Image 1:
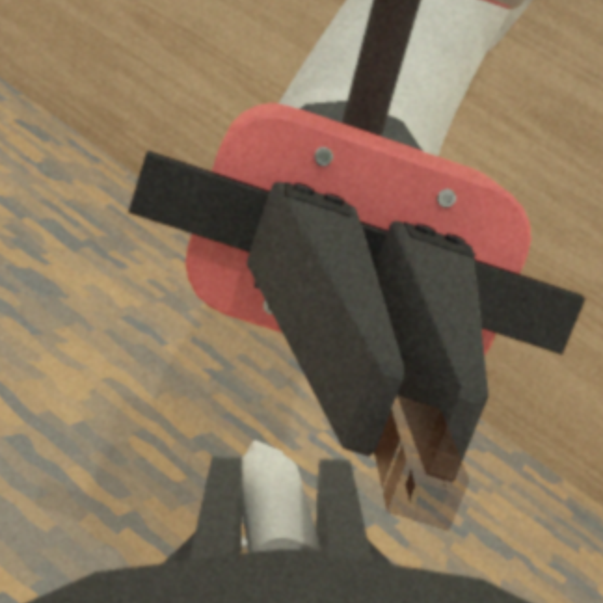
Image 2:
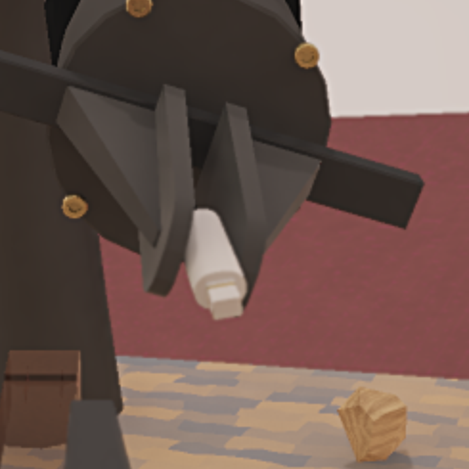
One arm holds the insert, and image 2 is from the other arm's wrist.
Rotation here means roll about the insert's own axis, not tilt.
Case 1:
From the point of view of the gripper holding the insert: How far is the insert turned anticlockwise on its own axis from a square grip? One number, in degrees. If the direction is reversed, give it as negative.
-25

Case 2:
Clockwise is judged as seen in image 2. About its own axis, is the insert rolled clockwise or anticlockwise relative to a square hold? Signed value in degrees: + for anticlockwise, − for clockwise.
25

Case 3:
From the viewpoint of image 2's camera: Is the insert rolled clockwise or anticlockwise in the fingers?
anticlockwise

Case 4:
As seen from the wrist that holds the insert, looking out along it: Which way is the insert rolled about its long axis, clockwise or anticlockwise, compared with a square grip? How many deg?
25° clockwise

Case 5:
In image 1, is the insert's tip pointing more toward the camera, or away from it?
away
